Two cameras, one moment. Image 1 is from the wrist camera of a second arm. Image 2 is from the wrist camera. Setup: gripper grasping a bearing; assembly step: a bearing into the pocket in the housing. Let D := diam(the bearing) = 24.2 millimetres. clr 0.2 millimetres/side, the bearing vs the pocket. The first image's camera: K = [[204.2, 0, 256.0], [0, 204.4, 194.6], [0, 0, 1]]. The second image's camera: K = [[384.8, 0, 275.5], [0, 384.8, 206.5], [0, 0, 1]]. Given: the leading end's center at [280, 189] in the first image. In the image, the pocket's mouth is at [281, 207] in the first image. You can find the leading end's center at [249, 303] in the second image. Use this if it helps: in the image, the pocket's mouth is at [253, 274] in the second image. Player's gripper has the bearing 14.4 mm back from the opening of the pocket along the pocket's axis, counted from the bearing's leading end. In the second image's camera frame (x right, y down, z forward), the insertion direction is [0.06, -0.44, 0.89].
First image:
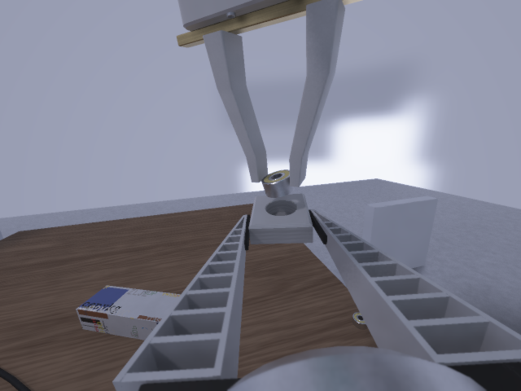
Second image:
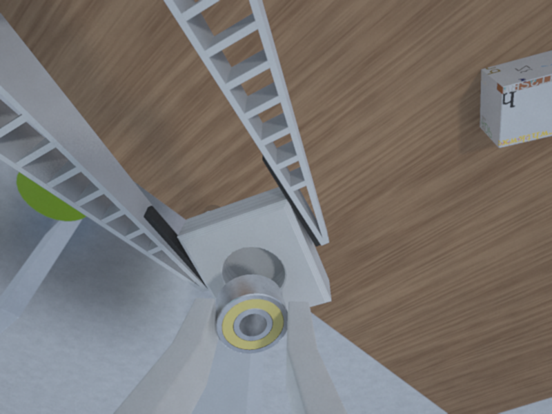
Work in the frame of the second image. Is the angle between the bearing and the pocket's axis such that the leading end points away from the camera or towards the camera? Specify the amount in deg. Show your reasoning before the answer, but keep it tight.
Leading end at [249, 303]
10 mm back along its center line: [252, 321]
If it were straight, that would be at [246, 323]
The difference has a component of 2.3 px towards the camera
At about 2.28 px/mm, that's 2.3 / 2.28 = 1.0 mm
Its tail end leans asin(1.0 / 10) = 6° that way, so its leading end points away from the camera
Final answer: away, 6°
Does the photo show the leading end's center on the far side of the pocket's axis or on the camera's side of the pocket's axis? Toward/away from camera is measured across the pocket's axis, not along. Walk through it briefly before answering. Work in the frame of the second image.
The second image: leading end at [249, 303], pocket at [253, 274]
The first image: leading end at [280, 189], pocket at [281, 207]
Let g be the gap along the axis, d the offset away from the second image's camera, and s the offset to the right in the second image
s ≈ 0.5 mm
In the second image it looks 10.2 mm out along the axis: 0.6 g + 0.8 d = 10.2
In the first image it looks 13.4 mm out along the axis: 0.86 g + 0.43 d + 0.27 s = 13.4
Solving: g = 14.5 mm, d = 1.9 mm
Final answer: far side
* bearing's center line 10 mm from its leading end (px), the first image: [277, 178]
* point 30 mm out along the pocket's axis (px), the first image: [279, 171]
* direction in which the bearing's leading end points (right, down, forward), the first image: [0.32, 0.86, 0.39]
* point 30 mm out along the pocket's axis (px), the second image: [243, 331]
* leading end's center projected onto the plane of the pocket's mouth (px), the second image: [254, 278]
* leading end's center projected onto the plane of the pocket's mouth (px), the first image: [281, 205]
